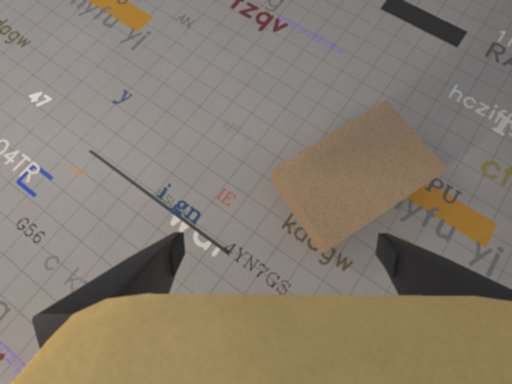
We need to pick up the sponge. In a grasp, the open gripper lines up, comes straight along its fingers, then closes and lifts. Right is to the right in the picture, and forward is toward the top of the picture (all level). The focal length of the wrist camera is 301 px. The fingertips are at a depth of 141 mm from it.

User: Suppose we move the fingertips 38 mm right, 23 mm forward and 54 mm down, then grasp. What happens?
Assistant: It slips out as the fingers close.
